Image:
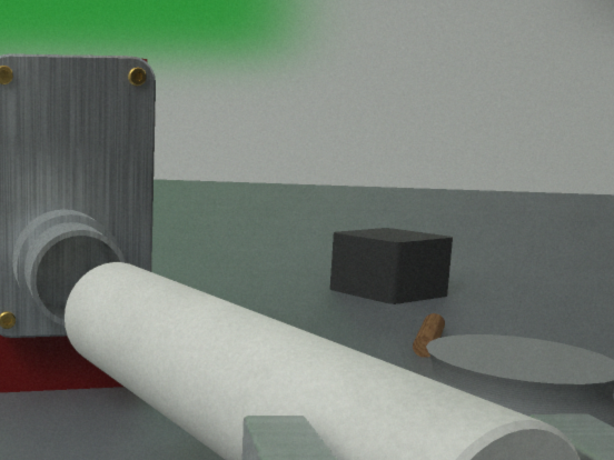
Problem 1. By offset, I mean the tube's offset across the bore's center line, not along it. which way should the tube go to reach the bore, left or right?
left

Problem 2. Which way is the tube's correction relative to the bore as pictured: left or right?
Left

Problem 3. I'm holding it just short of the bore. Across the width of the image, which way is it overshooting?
To the right.

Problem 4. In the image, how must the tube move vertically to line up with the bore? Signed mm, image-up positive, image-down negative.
+0.9 mm

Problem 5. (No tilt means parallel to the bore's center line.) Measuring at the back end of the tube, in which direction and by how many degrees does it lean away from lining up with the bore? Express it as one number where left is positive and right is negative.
-12°

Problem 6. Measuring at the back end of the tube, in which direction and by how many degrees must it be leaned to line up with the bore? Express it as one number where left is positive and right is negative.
+12°
